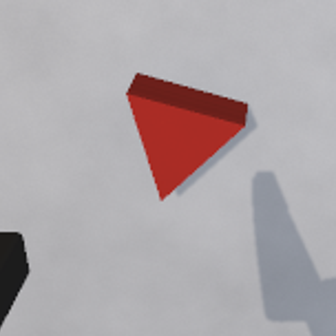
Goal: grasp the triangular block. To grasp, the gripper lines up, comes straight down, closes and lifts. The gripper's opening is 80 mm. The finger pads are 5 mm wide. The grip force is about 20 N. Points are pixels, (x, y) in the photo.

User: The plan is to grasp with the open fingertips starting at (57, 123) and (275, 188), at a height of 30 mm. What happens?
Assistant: A finger catches its edge, and pushes it aside.
